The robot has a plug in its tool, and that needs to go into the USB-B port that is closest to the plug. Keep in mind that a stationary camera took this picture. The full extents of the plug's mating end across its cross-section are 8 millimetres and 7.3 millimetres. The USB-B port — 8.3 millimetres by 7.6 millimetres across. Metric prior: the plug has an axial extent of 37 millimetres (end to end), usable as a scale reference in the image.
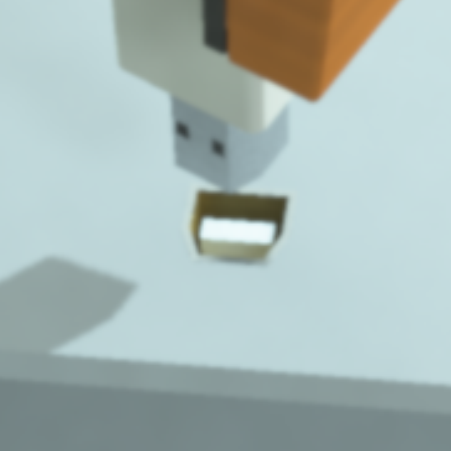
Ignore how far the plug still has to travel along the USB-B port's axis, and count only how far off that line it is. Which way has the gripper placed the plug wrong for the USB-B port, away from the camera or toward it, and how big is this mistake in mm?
Away from the camera, 0.6 mm.
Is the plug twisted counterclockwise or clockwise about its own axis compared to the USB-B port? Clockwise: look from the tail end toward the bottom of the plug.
clockwise
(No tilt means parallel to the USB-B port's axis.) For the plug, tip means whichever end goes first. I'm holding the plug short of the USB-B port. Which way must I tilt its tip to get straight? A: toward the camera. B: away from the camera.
A
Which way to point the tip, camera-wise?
Toward the camera.
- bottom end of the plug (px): (226, 152)
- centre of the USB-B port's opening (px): (237, 225)
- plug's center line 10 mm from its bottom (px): (223, 76)
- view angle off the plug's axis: 38°
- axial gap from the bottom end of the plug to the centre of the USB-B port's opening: 8.6 mm
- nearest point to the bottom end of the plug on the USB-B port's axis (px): (231, 157)
